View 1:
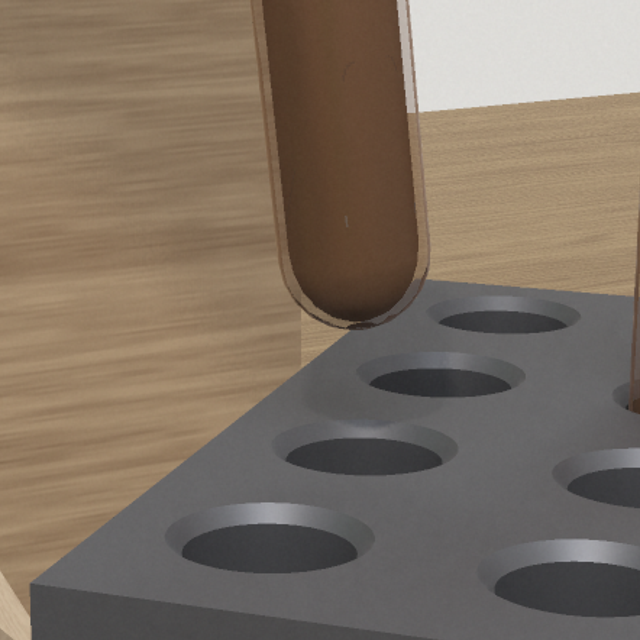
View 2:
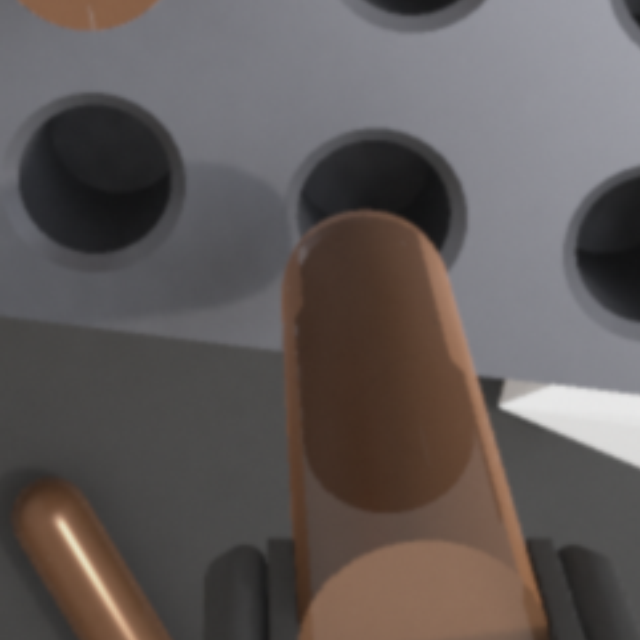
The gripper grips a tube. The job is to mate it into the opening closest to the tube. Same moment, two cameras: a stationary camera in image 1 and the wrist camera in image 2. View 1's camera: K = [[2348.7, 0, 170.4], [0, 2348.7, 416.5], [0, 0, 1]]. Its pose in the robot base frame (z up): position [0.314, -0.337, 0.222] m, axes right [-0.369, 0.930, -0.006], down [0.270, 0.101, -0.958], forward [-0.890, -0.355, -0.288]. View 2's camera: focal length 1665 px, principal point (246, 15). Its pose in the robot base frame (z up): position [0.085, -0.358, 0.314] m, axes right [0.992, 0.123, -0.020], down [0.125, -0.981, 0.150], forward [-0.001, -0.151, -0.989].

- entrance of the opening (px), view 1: (364, 446)
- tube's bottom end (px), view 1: (361, 326)
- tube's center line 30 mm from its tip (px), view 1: (331, 23)
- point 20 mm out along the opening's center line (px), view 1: (367, 250)
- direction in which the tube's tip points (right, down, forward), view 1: [0.12, 0.95, 0.28]
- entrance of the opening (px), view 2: (374, 218)
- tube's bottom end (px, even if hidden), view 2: (359, 261)
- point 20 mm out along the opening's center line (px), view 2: (387, 279)
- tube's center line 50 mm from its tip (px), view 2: (410, 570)
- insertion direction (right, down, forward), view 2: [0.02, -0.15, 0.99]
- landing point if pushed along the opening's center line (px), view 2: (354, 226)
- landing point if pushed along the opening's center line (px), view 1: (359, 439)
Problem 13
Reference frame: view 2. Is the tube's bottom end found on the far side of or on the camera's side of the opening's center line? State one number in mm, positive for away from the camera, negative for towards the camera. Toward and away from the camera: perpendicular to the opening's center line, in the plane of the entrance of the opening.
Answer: 0.5
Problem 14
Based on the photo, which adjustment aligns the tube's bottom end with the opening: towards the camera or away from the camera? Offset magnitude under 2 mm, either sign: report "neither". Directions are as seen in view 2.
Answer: neither
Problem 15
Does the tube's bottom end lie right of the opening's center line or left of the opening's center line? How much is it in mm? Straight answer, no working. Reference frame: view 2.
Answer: left, 2.2 mm
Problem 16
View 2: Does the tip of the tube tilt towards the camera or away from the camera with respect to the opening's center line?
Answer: towards
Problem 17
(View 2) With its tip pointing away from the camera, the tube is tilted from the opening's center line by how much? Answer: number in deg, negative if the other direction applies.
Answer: -6
